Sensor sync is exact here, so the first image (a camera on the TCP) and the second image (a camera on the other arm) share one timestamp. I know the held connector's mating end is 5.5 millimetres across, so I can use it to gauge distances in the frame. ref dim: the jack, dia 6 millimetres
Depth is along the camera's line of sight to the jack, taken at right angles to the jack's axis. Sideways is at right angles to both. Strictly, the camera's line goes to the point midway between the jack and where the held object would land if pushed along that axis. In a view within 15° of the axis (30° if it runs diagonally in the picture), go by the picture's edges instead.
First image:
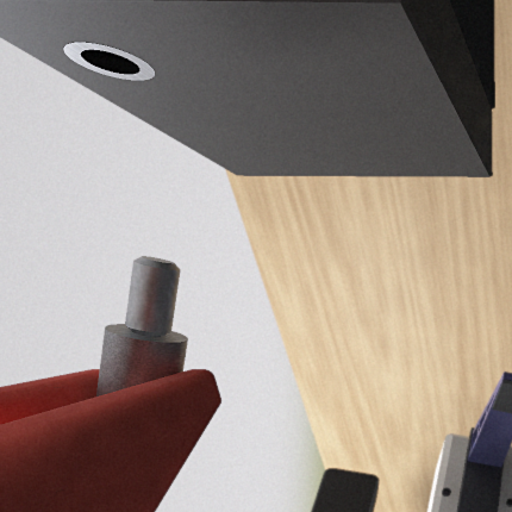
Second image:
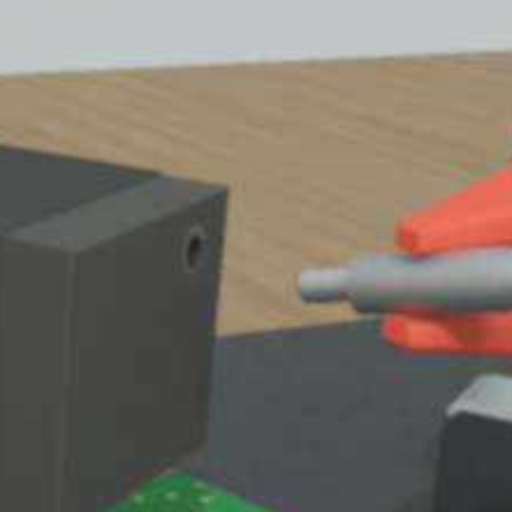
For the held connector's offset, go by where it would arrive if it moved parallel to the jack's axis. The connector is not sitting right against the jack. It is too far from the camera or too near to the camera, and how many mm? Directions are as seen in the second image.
Too near to the camera, by 7.7 mm.

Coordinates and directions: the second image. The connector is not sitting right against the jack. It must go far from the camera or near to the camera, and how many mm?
Far from the camera, by 7.7 mm.

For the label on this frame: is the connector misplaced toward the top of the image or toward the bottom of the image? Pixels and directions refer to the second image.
Bottom

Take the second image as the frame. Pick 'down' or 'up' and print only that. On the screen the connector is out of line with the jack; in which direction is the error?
down

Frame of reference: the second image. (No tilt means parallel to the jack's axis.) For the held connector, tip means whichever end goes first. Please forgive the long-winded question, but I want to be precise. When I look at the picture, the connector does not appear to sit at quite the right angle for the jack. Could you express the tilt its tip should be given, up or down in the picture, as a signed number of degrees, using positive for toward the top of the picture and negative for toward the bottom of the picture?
+12°

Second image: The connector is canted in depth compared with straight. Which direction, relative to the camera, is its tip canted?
Away from the camera
